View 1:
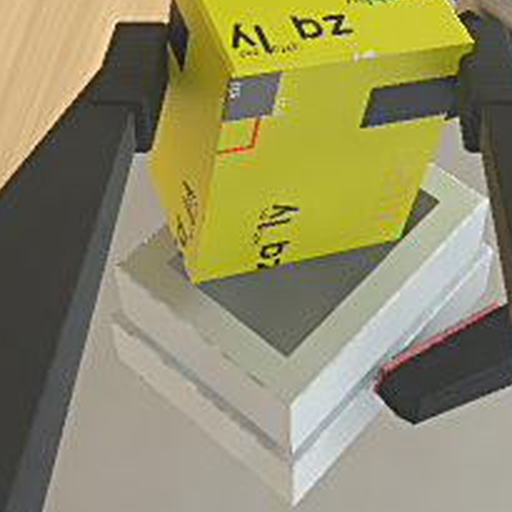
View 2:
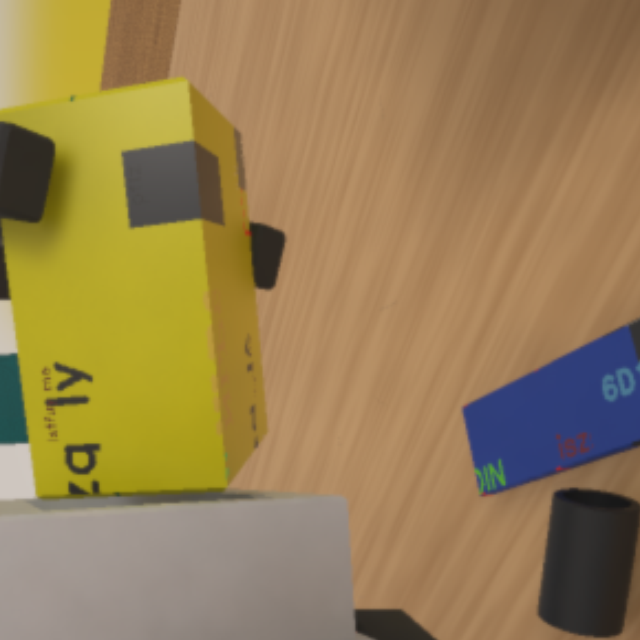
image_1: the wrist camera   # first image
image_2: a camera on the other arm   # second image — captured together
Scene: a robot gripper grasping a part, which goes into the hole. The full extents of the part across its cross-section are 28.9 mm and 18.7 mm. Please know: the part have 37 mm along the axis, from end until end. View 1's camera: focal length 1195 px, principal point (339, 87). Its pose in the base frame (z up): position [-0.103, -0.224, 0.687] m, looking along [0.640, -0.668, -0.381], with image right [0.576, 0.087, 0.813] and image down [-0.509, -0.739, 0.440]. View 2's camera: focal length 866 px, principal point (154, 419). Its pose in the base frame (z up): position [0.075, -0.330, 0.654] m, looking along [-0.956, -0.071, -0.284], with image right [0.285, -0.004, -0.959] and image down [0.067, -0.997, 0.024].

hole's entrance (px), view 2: (131, 498)
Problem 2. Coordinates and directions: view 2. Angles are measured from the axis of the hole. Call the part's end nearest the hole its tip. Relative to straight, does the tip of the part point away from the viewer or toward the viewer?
away
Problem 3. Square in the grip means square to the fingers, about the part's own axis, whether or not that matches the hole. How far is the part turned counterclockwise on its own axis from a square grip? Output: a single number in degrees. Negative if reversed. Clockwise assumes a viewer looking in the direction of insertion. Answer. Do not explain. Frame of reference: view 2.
23
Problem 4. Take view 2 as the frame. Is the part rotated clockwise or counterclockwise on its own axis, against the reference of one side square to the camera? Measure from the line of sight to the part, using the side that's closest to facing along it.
clockwise
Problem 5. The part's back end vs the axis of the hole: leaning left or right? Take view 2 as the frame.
left
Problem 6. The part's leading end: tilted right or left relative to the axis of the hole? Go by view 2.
right
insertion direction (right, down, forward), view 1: [-0.02, 0.66, 0.75]
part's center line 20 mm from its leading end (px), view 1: (300, 101)
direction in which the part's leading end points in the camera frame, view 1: [-0.20, 0.70, 0.69]
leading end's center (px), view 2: (166, 465)
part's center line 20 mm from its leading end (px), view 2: (146, 281)
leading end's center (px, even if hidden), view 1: (273, 206)
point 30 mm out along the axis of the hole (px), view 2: (117, 220)
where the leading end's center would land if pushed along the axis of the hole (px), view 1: (273, 221)
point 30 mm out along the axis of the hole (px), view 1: (305, 80)
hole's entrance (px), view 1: (306, 231)
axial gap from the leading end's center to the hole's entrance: 3 mm
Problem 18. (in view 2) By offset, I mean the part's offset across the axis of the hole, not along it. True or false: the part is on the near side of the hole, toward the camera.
False
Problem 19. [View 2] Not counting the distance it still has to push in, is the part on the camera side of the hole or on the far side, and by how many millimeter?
On the far side, 2 mm.
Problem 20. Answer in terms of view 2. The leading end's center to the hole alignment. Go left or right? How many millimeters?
4 mm left
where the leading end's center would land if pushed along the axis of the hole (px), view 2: (167, 495)
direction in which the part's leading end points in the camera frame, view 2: [0.11, 0.99, 0.14]
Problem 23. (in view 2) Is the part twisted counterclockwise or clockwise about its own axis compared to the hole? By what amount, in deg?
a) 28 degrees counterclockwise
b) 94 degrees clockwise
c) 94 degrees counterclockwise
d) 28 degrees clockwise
d
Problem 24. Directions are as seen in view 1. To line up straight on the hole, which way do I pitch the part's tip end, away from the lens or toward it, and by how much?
Away from the lens, 4°
